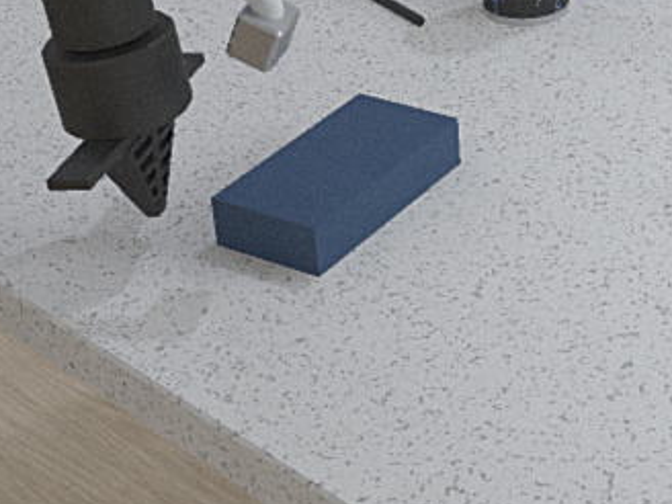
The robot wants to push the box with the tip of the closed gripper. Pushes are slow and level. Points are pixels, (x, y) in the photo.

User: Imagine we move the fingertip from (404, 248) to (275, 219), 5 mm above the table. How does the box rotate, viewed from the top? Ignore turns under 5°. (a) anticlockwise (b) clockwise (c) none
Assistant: b
